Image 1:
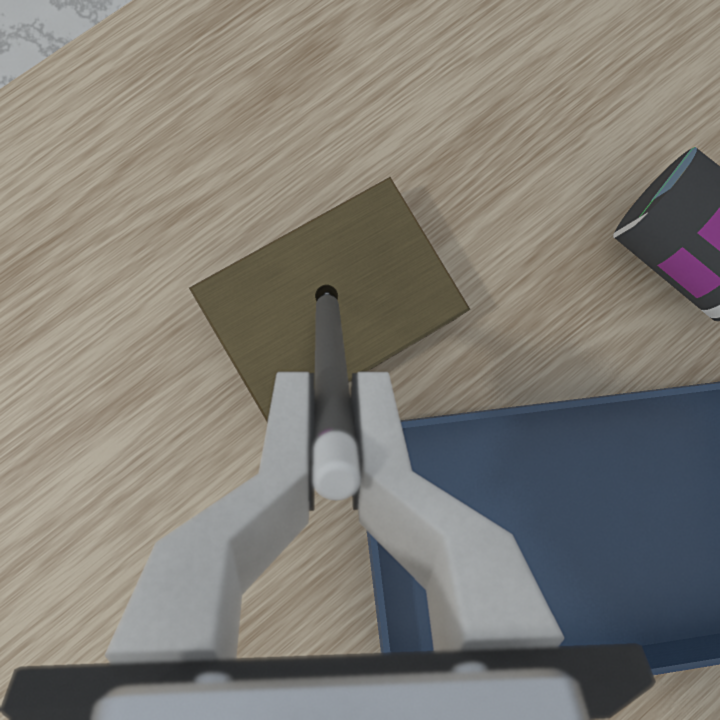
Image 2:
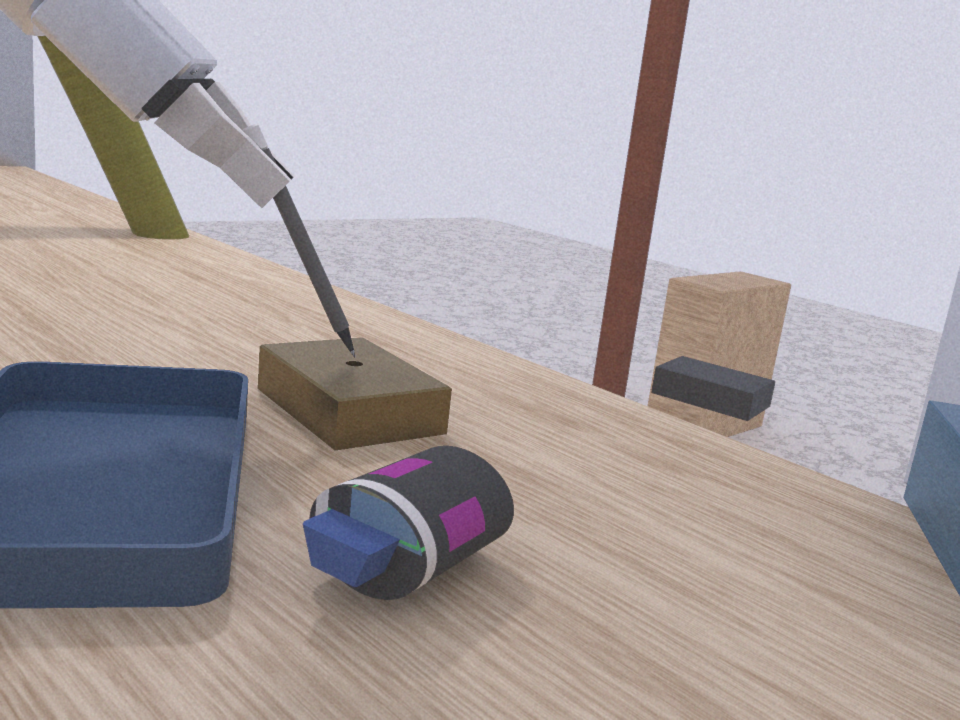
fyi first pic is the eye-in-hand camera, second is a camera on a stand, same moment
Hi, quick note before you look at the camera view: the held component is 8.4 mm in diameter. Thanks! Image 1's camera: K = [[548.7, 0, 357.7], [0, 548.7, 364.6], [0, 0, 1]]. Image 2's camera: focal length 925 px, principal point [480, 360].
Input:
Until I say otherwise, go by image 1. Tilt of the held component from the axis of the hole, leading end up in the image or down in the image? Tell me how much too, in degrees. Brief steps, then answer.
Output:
Leading end at [326, 293]
50 mm back along its center line: [329, 338]
If it were straight, that would be at [328, 258]
The difference has a component of 76.1 px down in the image
At about 3.28 px/mm, that's 76.1 / 3.28 = 23.2 mm
Its back end leans asin(23.2 / 50) = 28° that way, so its leading end points up in the image
=> up, 28°
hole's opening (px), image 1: [326, 295]
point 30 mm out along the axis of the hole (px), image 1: [327, 277]
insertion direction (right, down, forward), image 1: [-0.07, 0.08, 0.99]
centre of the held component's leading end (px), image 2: [355, 357]
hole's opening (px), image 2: [354, 363]
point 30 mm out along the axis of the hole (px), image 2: [358, 307]
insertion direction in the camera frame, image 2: [-0.11, 0.95, 0.28]
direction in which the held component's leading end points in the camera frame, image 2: [0.36, 0.88, 0.31]
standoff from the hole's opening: 3.4 mm
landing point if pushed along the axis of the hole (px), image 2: [354, 363]
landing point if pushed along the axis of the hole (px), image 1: [326, 295]
